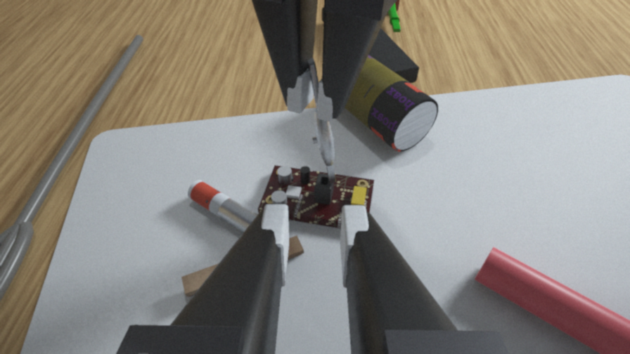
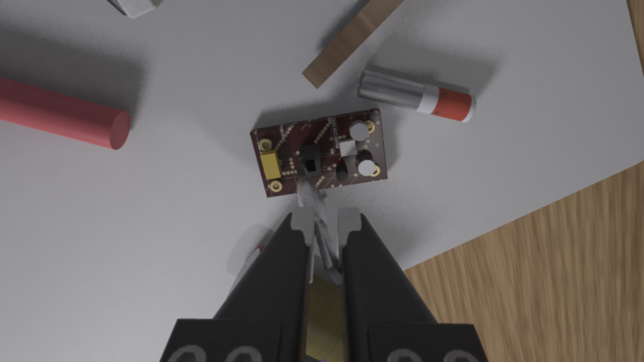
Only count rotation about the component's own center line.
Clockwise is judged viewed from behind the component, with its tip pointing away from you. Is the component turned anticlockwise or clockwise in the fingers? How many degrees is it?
31° anticlockwise
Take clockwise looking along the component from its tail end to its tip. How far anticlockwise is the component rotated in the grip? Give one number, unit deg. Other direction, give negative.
31
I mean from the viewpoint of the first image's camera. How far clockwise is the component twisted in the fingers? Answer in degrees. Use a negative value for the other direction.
-31
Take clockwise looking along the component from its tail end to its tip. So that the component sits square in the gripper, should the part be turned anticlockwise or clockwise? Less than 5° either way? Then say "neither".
clockwise
